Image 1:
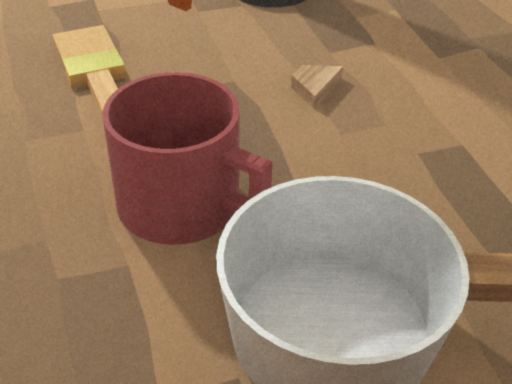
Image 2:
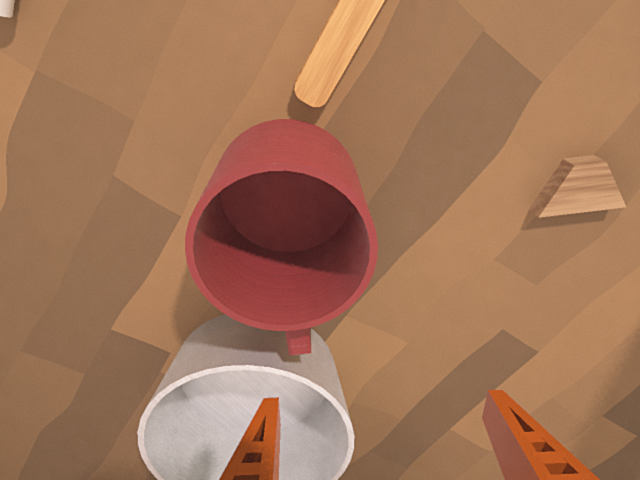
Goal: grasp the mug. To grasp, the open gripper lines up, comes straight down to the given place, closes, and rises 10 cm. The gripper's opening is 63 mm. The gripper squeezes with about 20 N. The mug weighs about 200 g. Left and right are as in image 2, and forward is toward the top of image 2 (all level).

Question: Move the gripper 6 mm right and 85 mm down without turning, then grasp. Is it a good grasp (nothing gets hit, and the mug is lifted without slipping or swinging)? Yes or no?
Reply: Yes
